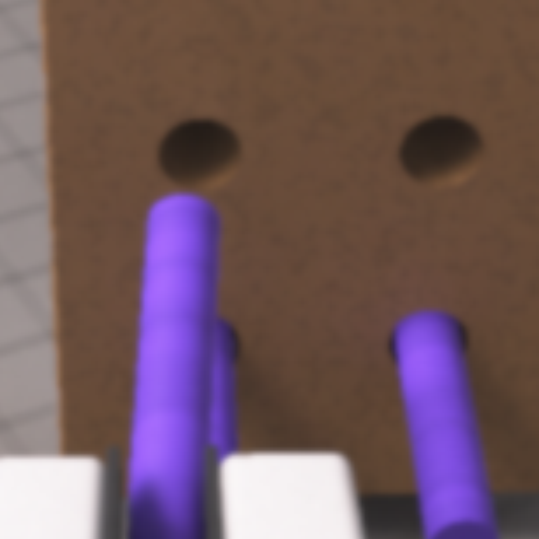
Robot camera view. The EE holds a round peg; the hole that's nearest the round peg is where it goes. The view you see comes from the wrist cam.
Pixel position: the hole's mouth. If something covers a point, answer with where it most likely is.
x=200, y=154
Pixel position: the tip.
x=184, y=221
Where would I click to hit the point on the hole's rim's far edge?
x=201, y=189
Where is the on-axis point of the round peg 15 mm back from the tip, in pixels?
x=176, y=369
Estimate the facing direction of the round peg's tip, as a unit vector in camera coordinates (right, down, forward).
[0.04, -0.69, 0.72]
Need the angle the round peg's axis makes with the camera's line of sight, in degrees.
45.6
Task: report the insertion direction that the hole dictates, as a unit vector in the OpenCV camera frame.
[-0.02, -0.54, 0.84]
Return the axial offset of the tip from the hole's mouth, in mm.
10.9
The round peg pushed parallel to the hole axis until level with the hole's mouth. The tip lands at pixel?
x=182, y=144
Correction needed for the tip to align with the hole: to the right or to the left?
right
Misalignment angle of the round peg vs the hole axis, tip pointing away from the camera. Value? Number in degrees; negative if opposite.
-10.9
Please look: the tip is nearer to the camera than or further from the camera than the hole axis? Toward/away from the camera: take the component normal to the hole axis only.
nearer
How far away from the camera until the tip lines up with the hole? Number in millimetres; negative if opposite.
1.0
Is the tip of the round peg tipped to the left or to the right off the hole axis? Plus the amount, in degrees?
3.6 degrees right
